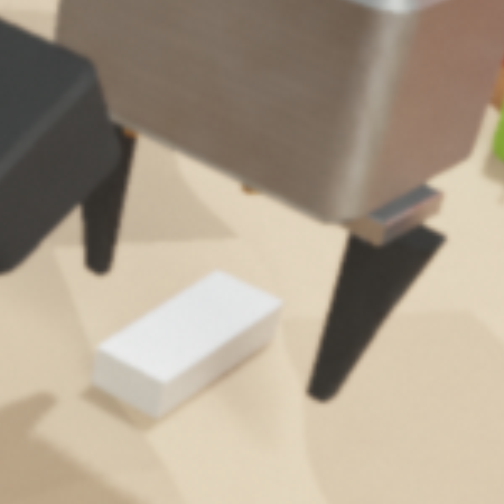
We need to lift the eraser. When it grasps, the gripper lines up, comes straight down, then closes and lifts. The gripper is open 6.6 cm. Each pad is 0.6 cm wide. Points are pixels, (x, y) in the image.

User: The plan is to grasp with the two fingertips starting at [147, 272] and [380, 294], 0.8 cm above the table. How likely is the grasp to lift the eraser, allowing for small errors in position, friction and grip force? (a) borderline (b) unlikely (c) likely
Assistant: b
